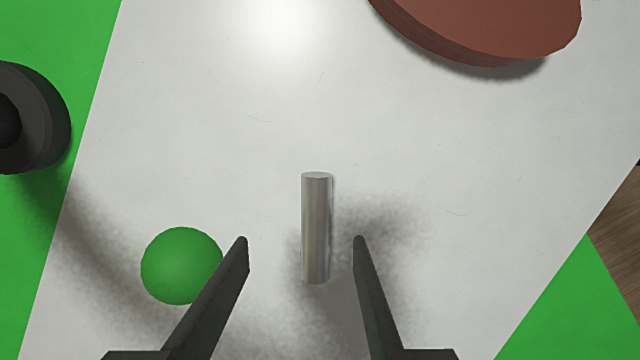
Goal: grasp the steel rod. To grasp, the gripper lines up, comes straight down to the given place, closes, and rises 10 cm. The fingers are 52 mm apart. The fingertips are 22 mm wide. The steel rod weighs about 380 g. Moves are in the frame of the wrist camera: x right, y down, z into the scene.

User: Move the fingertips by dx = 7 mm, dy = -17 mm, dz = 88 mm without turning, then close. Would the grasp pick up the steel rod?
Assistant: No
